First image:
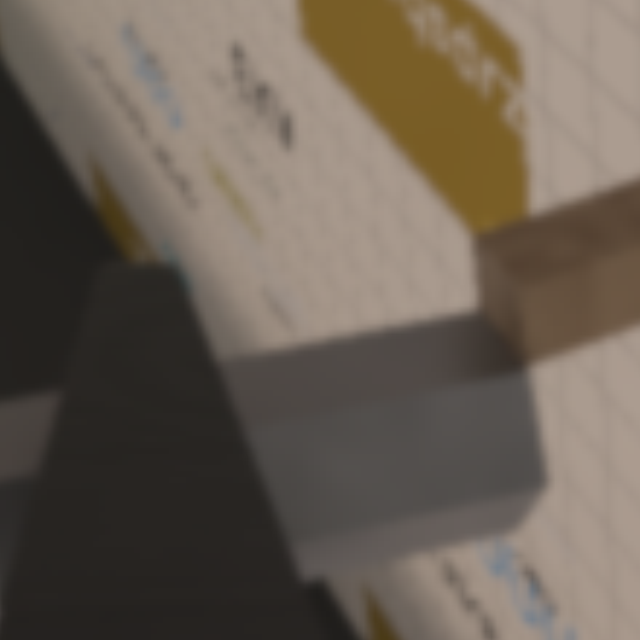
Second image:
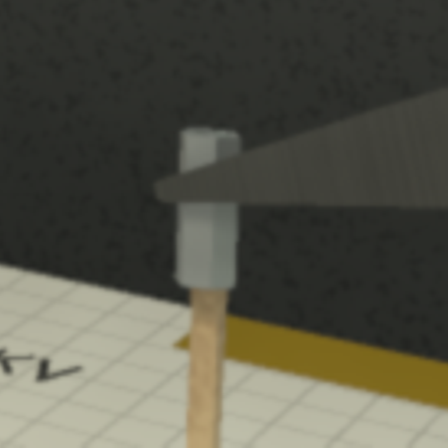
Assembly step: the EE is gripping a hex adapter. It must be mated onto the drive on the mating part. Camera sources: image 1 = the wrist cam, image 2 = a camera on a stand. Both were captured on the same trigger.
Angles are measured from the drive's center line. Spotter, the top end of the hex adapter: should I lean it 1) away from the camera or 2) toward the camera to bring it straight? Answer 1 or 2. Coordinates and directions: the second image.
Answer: 2
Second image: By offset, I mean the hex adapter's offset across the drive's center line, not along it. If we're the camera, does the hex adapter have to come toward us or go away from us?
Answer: away from us
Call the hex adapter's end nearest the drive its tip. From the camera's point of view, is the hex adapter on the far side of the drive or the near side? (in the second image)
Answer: The near side
